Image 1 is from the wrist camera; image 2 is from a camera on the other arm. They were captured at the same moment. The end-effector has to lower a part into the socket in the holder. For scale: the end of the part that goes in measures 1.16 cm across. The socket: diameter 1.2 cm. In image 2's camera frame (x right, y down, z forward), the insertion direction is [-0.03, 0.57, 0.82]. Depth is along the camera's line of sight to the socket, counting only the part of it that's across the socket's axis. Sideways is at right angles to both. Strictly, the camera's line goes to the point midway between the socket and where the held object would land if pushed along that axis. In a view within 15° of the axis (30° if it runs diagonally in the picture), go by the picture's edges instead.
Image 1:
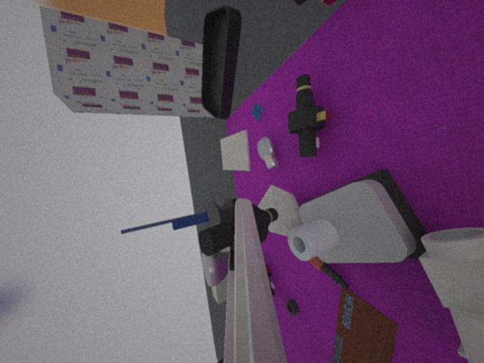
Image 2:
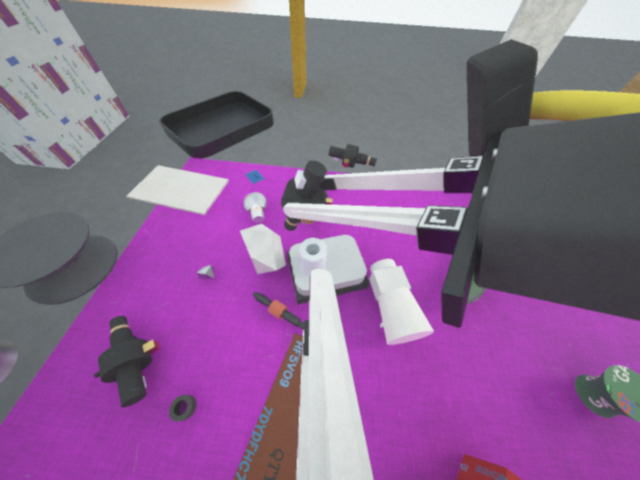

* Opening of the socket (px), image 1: (298, 244)
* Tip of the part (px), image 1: (272, 214)
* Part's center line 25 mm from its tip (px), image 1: (254, 222)
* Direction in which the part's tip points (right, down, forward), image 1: [0.67, -0.09, 0.73]
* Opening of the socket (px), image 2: (313, 249)
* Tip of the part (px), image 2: (289, 226)
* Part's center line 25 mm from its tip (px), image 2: (297, 208)
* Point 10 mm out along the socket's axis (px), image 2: (313, 242)
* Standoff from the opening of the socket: 2 mm
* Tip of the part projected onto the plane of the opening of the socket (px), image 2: (290, 227)
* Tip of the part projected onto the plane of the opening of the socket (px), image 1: (274, 213)
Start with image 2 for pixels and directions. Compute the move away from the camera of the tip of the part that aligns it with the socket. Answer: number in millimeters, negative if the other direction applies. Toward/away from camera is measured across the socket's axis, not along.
-25
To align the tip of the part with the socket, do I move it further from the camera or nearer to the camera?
Nearer
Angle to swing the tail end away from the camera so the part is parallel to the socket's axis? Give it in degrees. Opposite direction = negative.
3
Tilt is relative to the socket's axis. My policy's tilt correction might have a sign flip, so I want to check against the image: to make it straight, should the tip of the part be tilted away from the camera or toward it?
The tip should be tilted toward the camera.
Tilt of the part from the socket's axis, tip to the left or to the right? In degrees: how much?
19° left
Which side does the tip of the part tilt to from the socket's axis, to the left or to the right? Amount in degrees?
19° left
